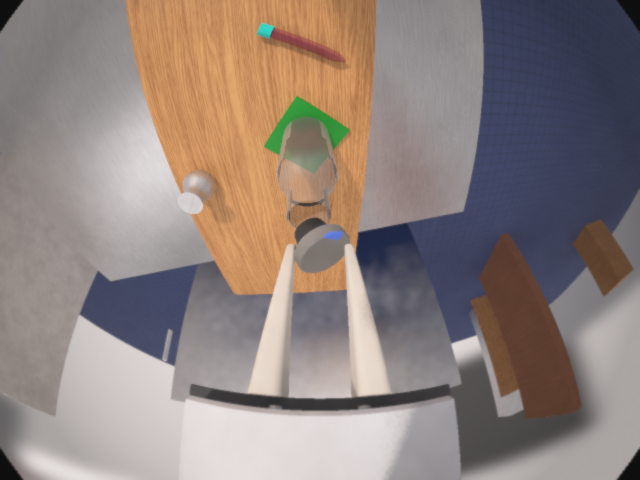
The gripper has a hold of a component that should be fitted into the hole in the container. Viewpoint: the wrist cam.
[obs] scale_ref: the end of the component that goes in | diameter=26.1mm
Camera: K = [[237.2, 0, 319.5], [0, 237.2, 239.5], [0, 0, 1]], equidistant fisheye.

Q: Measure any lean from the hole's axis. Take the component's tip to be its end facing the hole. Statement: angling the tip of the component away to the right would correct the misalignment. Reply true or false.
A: true

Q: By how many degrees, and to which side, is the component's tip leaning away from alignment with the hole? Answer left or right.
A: 24.7 degrees, left

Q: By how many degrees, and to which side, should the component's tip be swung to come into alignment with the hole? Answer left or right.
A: 24.7 degrees, right

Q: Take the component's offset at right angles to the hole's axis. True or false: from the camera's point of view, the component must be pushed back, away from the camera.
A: False

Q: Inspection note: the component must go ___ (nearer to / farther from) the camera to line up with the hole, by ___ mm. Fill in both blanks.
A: Nearer to, 8 mm
